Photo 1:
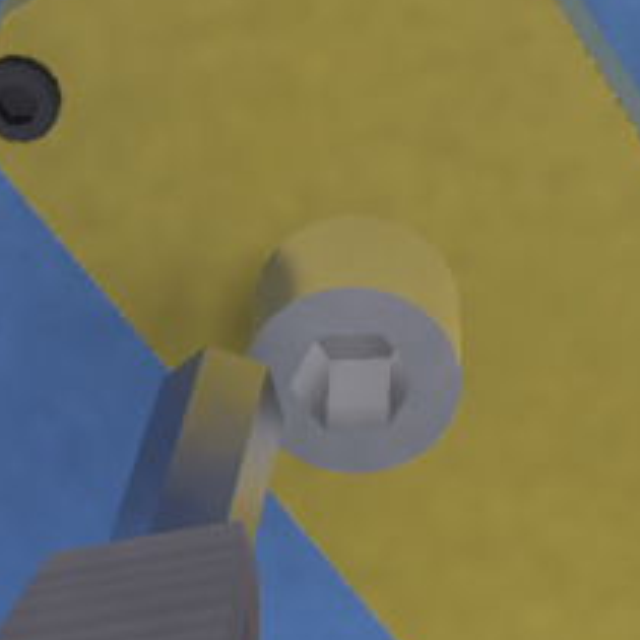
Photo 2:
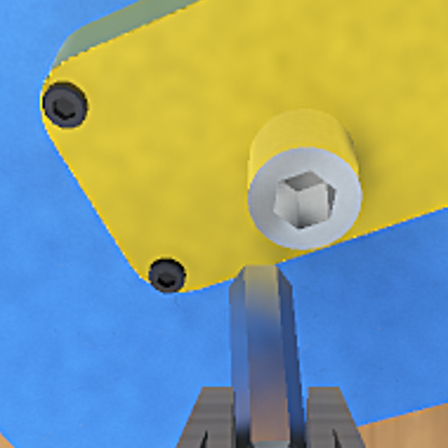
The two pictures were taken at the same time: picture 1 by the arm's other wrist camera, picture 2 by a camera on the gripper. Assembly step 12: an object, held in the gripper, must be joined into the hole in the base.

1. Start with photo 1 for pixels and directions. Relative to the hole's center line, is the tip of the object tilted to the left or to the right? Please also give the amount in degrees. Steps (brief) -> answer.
Tip at x=224, y=393
10 mm back along its center line: x=201, y=475
If it were straight, that would be at x=214, y=467
The difference has a component of 12.2 px to the left
At about 14.36 px/mm, that's 12.2 / 14.36 = 0.8 mm
Its back end leans asin(0.8 / 10) = 5° that way, so its tip points to the right
Final answer: Right, 5°
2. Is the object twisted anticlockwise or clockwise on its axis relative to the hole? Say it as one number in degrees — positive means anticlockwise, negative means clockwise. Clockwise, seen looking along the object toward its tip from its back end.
-22
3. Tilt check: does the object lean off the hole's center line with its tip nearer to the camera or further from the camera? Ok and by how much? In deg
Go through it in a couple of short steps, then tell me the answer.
Tip at x=224, y=393
10 mm back along its center line: x=201, y=475
If it were straight, that would be at x=214, y=467
The difference has a component of 9.6 px further from the camera
At about 11.92 px/mm, that's 9.6 / 11.92 = 0.8 mm
Its back end leans asin(0.8 / 10) = 5° that way, so its tip points nearer to the camera
Final answer: Nearer, 5°
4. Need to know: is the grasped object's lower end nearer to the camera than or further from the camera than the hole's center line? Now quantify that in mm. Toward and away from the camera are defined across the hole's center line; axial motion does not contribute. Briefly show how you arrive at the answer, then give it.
Photo 1: tip at x=224, y=393, hole at x=353, y=383
Photo 2: tip at x=260, y=283, hole at x=304, y=201
Let g be the gap along the axis, d the offset away from photo 1's camera, and s the offset to the right in photo 1
s ≈ -9.6 mm
In photo 1 it looks 1.3 mm out along the axis: 0.51 g + 0.86 d + 0.05 s = 1.3
In photo 2 it looks -7.3 mm across the axis (right is positive): 0.92 d + 0.39 s = -7.3
Solving: g = 10.0 mm, d = -3.9 mm
Final answer: Nearer, 3.9 mm
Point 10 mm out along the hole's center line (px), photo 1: x=349, y=451
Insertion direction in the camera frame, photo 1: [0.00, -0.59, 0.81]
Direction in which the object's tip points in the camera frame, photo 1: [0.09, -0.64, 0.76]
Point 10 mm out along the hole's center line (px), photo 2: x=306, y=238
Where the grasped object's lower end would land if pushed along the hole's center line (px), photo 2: x=260, y=246
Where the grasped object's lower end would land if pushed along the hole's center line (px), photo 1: x=234, y=328
